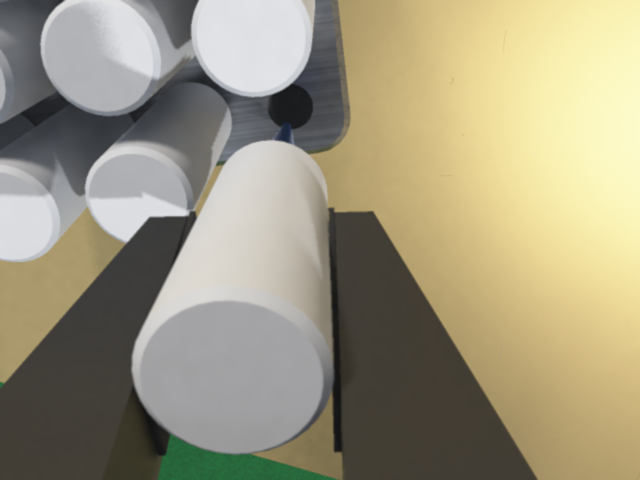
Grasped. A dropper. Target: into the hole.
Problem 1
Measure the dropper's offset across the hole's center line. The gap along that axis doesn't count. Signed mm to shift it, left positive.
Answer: -1 mm

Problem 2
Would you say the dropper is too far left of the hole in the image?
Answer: Yes

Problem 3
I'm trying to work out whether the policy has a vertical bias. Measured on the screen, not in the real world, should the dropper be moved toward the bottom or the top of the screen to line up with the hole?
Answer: Top

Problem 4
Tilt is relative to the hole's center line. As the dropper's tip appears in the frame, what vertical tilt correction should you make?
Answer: Tip tilted up

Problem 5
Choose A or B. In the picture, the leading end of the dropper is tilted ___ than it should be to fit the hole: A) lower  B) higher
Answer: A

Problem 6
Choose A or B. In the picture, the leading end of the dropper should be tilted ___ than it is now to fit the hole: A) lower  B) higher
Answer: B
